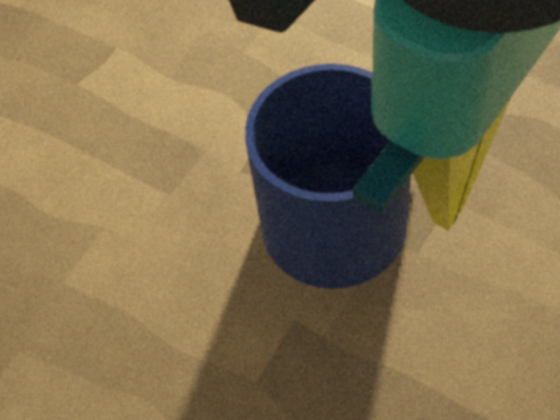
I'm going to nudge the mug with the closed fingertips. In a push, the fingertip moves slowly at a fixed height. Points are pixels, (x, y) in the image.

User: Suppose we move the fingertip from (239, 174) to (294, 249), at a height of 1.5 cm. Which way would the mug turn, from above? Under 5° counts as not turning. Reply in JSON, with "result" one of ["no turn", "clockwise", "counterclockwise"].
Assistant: {"result": "counterclockwise"}
